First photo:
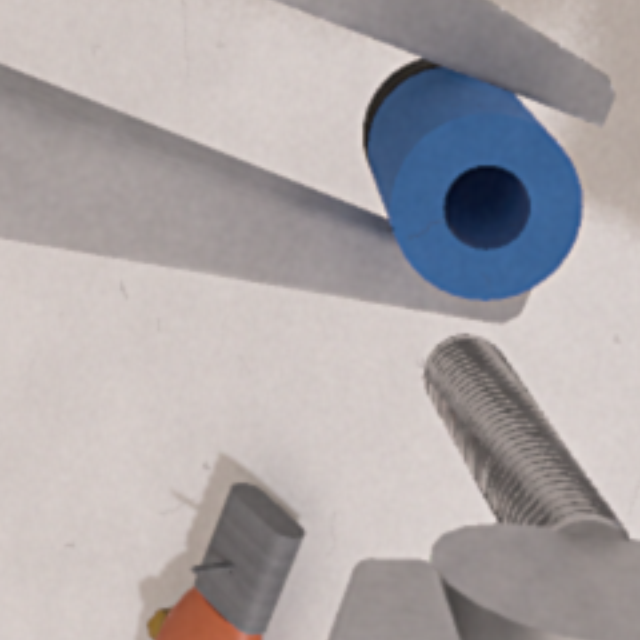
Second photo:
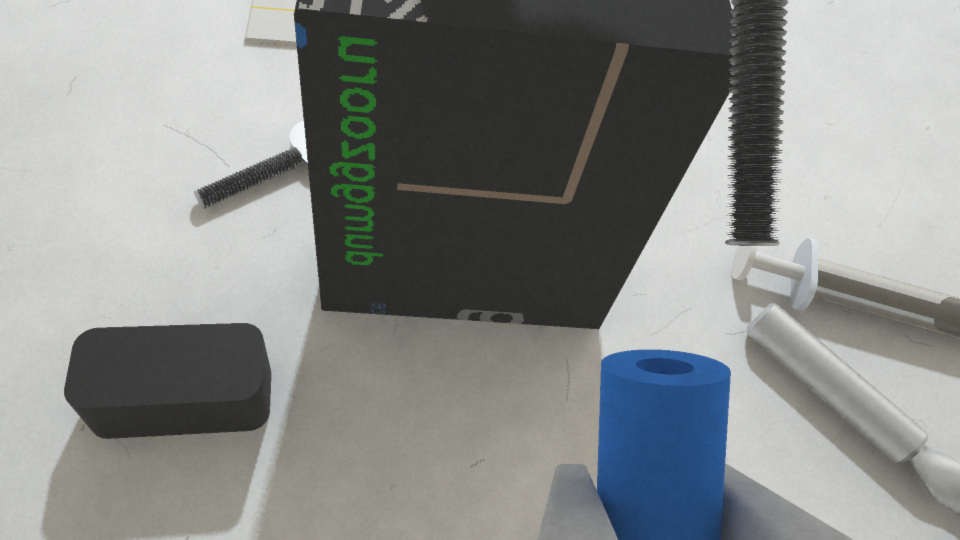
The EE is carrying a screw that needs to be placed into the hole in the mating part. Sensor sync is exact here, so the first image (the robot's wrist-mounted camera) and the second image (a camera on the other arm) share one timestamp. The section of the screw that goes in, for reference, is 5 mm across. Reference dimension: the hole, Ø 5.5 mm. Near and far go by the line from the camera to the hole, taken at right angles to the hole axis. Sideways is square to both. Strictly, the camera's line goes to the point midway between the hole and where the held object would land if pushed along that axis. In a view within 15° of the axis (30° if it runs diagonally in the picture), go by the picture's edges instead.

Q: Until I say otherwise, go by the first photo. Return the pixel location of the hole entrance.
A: (486, 207)
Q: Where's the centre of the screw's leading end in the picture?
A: (464, 373)
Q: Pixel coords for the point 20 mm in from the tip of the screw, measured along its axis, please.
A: (549, 509)
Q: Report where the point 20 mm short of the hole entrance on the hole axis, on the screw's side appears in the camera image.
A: (536, 289)
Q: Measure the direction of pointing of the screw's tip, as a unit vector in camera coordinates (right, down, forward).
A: [-0.07, -0.18, 0.98]
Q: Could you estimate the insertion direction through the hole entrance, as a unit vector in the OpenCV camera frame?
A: [0.02, -0.15, 0.99]
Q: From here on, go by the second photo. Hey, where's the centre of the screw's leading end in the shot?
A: (752, 245)
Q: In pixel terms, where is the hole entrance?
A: (664, 366)
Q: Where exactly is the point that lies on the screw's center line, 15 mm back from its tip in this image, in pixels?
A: (756, 81)
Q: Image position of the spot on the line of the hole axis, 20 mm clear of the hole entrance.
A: (674, 153)
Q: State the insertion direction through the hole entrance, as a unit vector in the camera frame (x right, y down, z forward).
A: [-0.01, 0.99, 0.16]
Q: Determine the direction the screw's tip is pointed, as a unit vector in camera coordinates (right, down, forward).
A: [0.00, 1.00, 0.07]
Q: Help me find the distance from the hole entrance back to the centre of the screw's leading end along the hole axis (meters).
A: 0.012
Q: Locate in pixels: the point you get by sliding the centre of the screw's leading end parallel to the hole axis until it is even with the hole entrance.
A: (744, 365)
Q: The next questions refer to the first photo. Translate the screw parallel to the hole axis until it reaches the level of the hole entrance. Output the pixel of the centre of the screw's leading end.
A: (442, 318)
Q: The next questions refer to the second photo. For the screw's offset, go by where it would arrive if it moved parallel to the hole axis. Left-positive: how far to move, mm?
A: 7 mm
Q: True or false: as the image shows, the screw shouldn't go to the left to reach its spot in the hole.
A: False
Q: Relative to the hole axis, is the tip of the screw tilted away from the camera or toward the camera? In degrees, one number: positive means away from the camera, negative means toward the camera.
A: -5
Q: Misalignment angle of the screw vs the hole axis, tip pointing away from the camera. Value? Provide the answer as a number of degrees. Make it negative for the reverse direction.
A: -5
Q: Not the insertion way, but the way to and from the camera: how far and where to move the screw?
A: 2 mm closer to the camera
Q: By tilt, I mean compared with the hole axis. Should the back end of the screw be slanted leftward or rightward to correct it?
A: It should be slanted rightward.
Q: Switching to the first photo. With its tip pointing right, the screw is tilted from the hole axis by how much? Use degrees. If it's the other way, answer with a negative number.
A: -3
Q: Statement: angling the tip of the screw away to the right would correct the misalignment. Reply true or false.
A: true
